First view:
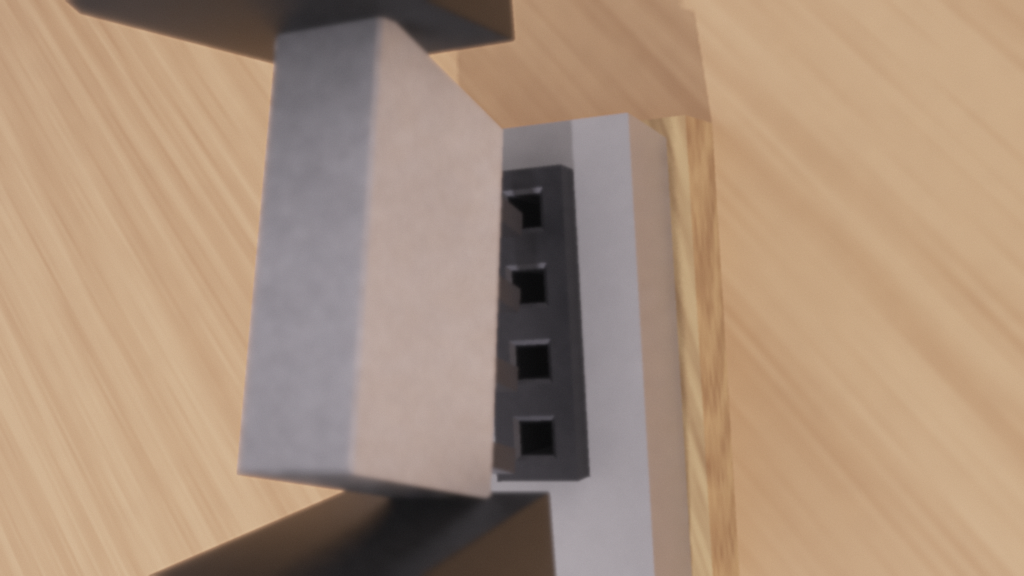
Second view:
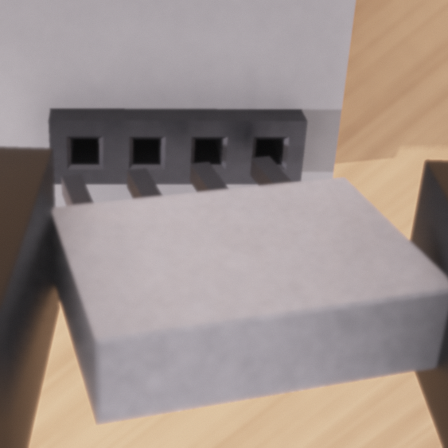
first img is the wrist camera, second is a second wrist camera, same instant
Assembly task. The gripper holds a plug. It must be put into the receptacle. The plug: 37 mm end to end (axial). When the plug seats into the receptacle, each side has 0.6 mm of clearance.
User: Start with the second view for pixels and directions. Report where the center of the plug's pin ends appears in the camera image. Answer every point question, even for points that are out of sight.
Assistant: (168, 174)

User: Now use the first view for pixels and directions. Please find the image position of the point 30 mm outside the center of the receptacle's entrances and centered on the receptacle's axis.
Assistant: (396, 325)

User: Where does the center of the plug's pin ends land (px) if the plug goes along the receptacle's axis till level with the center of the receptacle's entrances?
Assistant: (529, 339)

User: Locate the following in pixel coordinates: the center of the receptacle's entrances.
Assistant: (528, 324)

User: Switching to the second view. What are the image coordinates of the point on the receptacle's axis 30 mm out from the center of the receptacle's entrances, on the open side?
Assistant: (197, 277)

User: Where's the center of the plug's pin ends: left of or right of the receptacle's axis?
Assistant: left

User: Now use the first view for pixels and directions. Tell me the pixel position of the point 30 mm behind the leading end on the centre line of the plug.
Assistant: (360, 260)

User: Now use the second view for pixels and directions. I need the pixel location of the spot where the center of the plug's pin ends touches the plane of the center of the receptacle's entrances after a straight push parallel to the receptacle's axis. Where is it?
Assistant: (165, 153)

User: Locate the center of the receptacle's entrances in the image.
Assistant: (178, 153)

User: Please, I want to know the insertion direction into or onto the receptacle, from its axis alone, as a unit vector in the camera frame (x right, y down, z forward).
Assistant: [-0.06, -0.48, 0.88]

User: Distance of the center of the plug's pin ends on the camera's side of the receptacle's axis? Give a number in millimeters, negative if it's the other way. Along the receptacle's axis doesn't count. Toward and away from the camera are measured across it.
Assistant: +0.2

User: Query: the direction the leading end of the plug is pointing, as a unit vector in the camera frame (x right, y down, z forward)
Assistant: [-0.27, -0.47, 0.84]

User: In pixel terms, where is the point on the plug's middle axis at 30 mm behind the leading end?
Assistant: (254, 310)

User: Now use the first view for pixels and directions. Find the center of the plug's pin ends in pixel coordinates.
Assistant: (507, 340)

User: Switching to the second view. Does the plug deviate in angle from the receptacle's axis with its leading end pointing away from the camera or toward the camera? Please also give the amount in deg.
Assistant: toward, 2 degrees

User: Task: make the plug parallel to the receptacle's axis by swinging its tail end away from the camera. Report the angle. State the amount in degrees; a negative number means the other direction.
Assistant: -2
